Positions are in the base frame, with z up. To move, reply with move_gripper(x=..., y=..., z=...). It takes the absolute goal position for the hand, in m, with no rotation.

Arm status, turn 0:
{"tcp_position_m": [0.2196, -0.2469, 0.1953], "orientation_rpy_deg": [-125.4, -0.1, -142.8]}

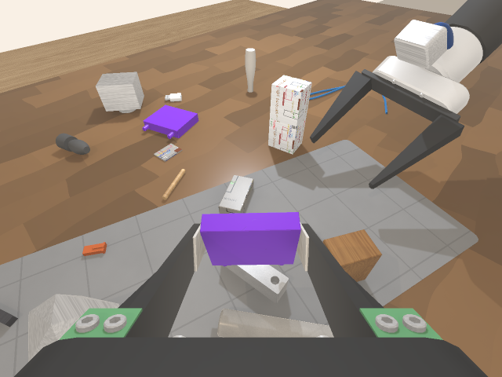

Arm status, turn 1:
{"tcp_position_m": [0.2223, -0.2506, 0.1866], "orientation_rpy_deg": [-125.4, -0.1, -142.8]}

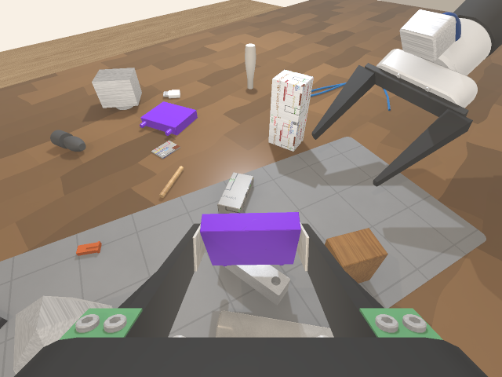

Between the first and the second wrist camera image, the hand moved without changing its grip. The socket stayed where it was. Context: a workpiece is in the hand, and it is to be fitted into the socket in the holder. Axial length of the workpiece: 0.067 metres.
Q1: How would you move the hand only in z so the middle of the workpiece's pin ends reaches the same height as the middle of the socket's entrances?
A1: move_gripper(x=0.2223, y=-0.2506, z=0.1831)

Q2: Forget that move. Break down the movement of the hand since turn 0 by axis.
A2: [0.0027, -0.0037, -0.0087]
